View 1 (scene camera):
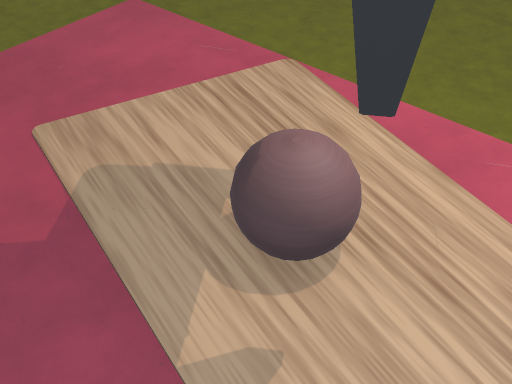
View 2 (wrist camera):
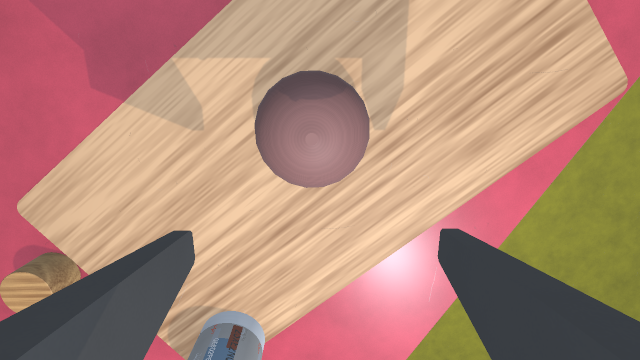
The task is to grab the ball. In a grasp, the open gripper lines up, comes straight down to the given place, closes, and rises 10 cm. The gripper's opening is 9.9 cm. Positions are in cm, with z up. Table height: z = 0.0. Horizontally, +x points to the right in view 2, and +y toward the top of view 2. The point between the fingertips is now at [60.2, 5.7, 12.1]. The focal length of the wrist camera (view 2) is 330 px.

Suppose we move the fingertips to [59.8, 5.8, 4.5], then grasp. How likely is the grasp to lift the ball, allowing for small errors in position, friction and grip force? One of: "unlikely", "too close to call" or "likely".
unlikely
